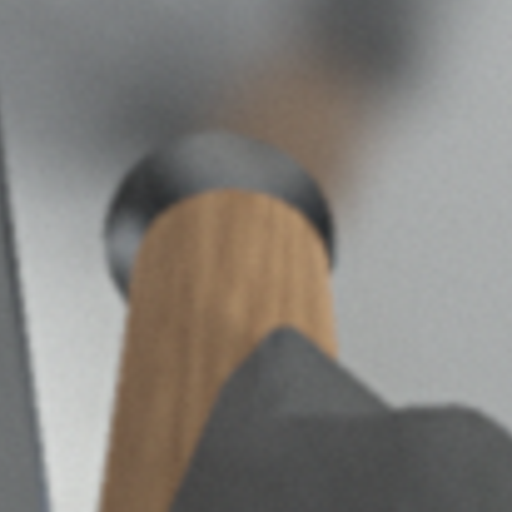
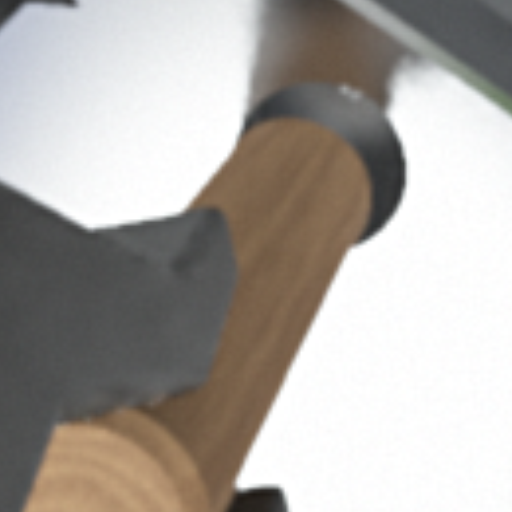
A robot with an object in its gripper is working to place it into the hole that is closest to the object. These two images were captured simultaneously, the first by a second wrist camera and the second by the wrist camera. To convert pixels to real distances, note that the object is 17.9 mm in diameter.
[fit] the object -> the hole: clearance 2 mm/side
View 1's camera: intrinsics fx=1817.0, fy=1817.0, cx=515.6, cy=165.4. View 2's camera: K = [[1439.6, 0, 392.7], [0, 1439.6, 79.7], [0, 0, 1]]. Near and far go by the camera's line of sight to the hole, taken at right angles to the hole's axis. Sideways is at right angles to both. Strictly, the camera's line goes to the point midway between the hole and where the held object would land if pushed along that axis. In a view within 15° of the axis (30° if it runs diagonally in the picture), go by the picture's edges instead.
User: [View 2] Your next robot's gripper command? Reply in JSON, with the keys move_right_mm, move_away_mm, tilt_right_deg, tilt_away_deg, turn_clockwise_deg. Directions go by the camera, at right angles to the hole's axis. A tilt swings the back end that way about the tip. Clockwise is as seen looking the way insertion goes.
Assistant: {"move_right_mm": 1.6, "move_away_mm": -1.0, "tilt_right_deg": 4, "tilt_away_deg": -3, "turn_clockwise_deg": 0}
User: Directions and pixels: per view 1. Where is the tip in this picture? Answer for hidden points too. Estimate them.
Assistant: [231, 274]
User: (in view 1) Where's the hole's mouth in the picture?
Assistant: [220, 243]
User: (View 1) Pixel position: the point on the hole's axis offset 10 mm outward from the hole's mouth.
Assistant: [210, 280]
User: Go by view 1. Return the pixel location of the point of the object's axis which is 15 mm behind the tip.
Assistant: [230, 344]
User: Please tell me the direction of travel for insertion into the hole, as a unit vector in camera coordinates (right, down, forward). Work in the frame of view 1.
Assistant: [-0.07, -0.29, 0.95]
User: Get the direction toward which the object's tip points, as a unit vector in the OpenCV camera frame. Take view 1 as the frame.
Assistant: [-0.14, -0.34, 0.93]
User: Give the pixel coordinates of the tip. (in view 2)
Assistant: [297, 187]
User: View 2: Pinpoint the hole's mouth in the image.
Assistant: [319, 170]
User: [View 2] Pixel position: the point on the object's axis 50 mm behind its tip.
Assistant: [161, 398]
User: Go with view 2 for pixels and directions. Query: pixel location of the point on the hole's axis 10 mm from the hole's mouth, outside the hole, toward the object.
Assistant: [307, 198]
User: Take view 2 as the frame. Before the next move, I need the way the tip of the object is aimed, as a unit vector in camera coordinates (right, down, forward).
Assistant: [0.17, -0.28, 0.94]
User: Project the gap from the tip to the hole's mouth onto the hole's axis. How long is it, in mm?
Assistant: 5.2 mm
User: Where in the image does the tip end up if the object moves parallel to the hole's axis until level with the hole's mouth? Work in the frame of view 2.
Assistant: [304, 172]
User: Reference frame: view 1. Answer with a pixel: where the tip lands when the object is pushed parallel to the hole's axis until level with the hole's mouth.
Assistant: [236, 255]
